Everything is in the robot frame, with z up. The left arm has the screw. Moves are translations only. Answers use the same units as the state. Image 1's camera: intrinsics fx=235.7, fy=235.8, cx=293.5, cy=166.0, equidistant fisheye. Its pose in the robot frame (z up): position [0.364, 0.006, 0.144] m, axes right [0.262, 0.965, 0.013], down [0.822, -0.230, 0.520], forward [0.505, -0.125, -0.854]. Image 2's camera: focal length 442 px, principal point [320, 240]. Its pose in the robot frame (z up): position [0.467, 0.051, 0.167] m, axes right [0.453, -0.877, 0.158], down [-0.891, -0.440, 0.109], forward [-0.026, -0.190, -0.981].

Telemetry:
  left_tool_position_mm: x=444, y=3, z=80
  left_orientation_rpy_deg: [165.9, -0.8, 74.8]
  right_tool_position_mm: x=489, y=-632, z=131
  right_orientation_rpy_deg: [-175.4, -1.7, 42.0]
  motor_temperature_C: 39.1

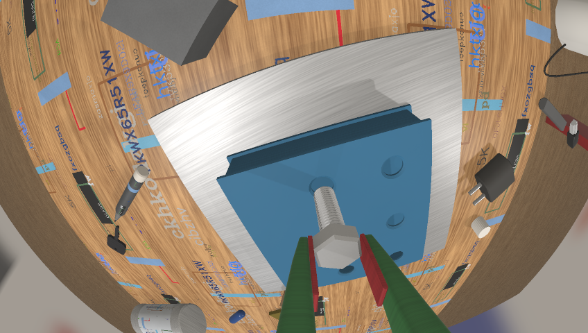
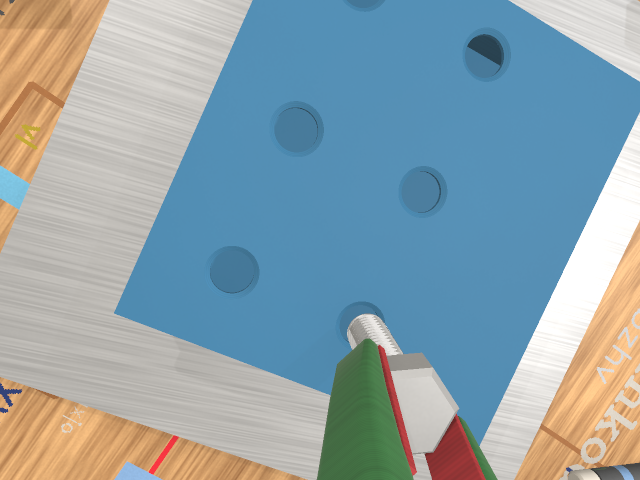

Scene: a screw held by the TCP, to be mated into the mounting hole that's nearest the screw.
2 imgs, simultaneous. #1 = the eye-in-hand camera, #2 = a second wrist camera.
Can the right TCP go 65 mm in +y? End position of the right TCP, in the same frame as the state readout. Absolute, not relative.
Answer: x=489, y=-567, z=131
